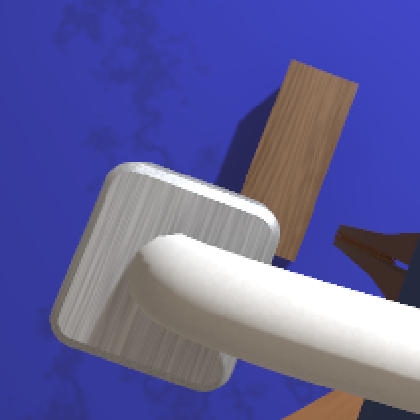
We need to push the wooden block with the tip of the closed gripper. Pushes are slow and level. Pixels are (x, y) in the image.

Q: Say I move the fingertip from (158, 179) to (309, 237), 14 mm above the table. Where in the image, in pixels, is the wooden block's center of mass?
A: (294, 160)

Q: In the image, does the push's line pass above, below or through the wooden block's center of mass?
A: Below it

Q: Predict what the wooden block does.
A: It slides, and turns counterclockwise by about 50° (seen from above).
